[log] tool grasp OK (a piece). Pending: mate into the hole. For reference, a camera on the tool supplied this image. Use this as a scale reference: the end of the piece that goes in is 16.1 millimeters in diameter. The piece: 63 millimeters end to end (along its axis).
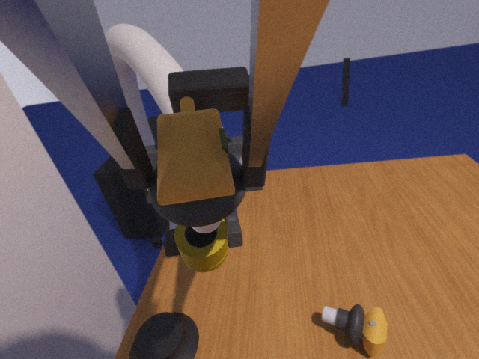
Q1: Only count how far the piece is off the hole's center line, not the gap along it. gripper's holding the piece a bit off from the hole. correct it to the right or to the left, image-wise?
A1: to the left
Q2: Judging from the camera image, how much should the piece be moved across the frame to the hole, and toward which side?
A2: 3.7 mm toward the left
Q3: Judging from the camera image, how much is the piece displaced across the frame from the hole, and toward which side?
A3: 3.7 mm toward the right
